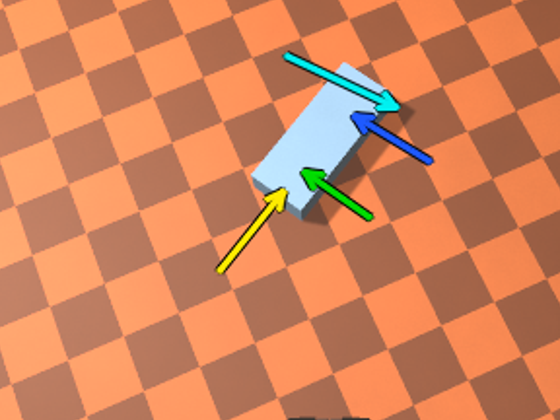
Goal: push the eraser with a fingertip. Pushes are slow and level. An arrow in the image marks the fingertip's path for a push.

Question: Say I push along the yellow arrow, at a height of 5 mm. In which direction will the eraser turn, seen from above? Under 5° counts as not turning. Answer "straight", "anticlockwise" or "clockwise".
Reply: straight
